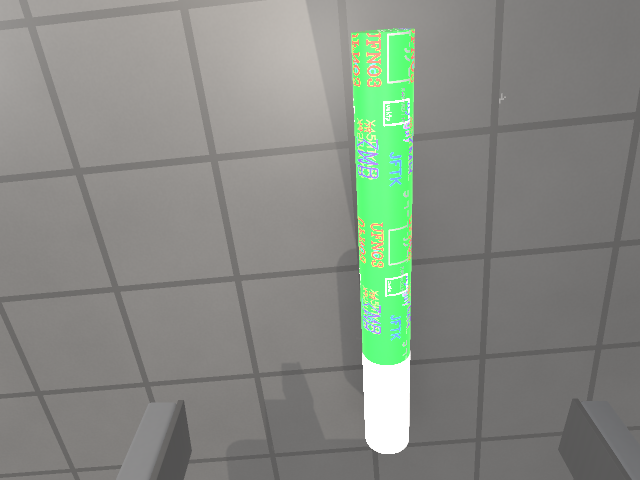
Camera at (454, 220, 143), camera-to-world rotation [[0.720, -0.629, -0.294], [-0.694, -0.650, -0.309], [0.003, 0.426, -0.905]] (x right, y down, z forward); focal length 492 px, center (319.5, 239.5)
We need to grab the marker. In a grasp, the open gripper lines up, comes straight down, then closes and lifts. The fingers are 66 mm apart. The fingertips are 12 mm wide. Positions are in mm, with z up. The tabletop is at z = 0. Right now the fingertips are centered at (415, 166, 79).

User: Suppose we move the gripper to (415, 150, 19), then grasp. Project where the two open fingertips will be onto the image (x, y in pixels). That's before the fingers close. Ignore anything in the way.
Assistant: (277, 300) and (500, 299)

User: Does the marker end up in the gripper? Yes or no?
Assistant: No
